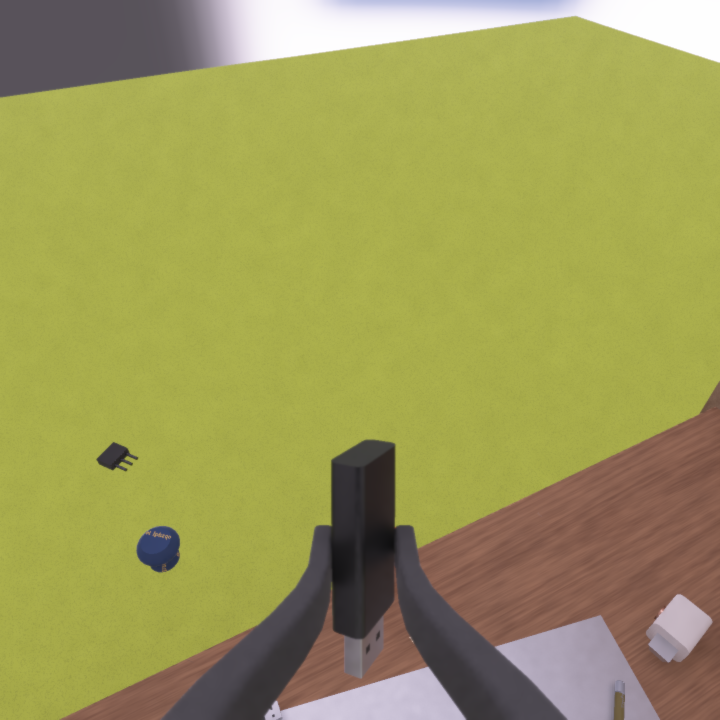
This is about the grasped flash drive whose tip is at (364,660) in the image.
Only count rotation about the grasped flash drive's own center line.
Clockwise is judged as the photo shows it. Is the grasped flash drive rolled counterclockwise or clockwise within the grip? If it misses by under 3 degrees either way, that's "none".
Clockwise
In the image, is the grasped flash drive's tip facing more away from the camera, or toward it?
Away
